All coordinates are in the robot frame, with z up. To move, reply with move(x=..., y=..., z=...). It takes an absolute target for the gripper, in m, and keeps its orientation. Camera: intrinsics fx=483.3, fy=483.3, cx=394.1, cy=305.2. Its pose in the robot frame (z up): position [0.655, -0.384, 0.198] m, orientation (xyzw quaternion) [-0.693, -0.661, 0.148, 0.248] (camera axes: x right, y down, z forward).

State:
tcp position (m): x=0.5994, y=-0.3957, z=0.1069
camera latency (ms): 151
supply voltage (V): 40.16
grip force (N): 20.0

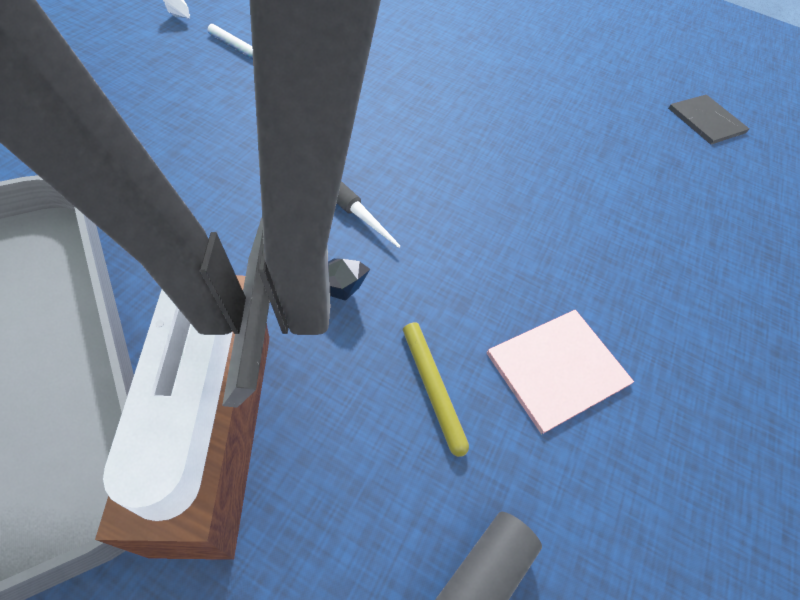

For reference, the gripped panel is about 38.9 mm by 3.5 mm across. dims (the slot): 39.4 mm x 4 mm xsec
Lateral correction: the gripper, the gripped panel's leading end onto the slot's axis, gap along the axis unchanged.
move(x=0.5940, y=-0.4130, z=0.1069)
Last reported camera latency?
151 ms
